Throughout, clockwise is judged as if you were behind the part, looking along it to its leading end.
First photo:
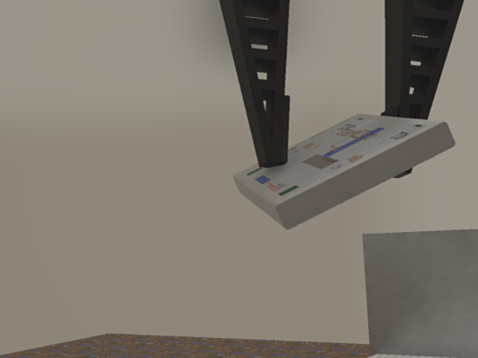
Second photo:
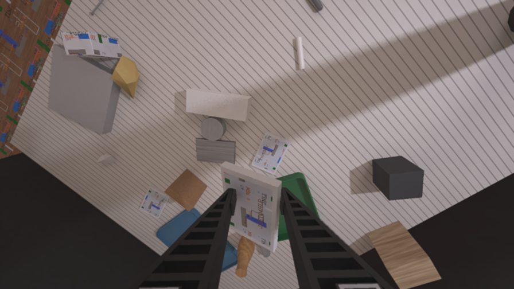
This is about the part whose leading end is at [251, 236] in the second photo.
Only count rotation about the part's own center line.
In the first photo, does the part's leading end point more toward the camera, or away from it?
toward

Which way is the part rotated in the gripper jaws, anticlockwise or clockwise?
clockwise
